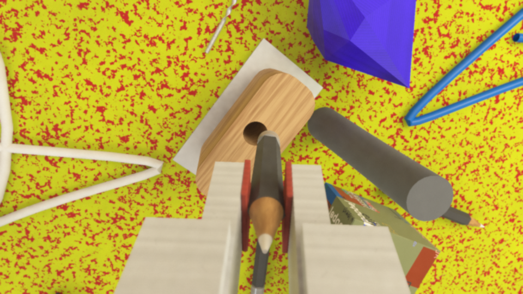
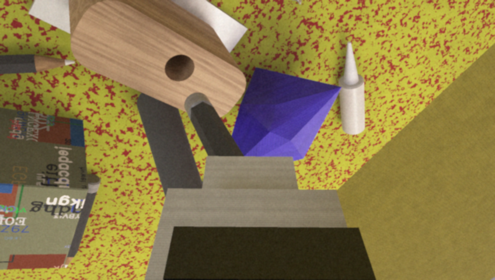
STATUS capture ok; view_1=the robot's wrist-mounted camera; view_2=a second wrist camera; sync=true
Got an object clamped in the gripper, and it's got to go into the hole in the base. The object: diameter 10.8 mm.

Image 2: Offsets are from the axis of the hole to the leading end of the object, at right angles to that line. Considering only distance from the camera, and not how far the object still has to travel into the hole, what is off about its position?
It is too far from the camera
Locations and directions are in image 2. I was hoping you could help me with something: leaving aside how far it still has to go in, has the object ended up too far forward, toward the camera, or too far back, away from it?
back
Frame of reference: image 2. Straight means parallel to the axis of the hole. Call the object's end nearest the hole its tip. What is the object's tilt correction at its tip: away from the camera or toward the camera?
The tip needs 8° toward the camera.
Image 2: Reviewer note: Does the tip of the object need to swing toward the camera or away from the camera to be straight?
The tip needs to swing 8° toward the camera.
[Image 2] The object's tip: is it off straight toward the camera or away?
Away, by 8°.
